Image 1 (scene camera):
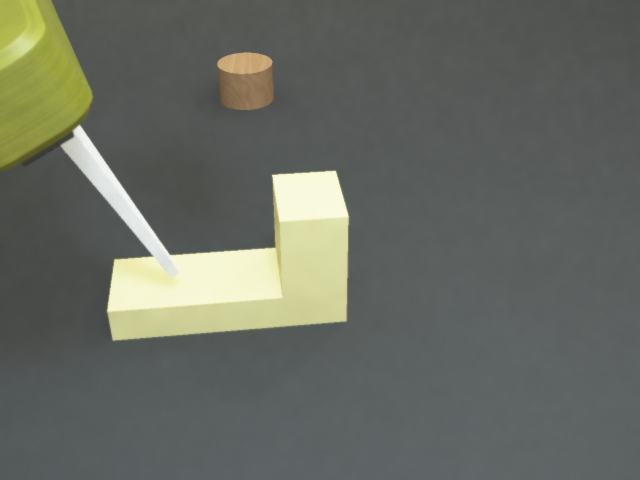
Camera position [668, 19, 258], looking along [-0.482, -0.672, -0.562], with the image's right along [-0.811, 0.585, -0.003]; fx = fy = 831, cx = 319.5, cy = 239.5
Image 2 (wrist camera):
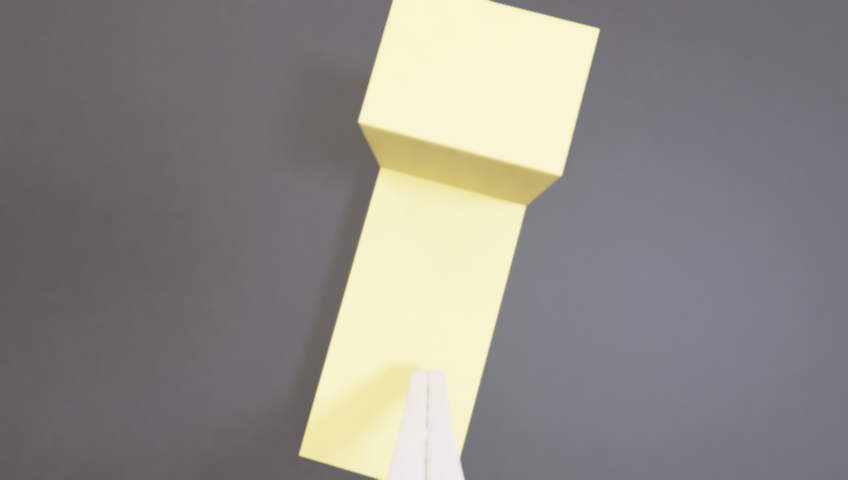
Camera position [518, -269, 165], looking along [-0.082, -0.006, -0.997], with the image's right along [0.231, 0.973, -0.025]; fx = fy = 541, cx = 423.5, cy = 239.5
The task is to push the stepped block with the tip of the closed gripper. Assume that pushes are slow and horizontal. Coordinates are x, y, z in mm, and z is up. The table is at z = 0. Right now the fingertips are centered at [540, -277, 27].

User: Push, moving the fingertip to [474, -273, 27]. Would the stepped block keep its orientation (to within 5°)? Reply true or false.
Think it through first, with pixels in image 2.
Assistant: The push goes from [428, 376] to [381, 120].
In image 2, it goes mostly up.
The center of mass is at [444, 215].
The push's line passes left of the center of mass.
Pushing up, left of the center of mass, turns it clockwise.
Answer: false

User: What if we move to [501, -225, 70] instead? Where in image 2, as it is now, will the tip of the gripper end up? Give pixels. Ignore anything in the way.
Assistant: [658, 131]

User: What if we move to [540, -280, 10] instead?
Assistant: [416, 368]

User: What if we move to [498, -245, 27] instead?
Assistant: [508, 184]

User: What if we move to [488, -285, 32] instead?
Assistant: [347, 179]

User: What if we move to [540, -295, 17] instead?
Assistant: [360, 384]
